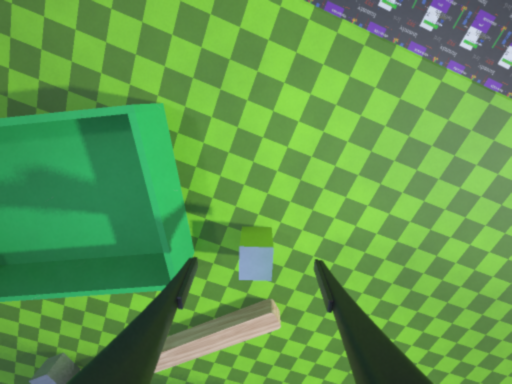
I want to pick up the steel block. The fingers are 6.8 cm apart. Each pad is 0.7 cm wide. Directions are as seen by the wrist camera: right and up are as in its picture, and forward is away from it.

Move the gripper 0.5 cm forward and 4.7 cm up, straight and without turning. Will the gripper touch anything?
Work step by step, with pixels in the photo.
Path of the gripper's tip: [255, 262] to [255, 183]
Height above the table: 5.4 cm to 3.2 cm
Nothing is in the way.
Answer: No.

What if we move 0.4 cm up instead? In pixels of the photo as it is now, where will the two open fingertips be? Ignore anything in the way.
[197, 254] and [313, 256]

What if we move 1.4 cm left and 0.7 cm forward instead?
[177, 258] and [288, 260]

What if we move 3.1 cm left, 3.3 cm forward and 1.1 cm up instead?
[164, 233] and [259, 235]
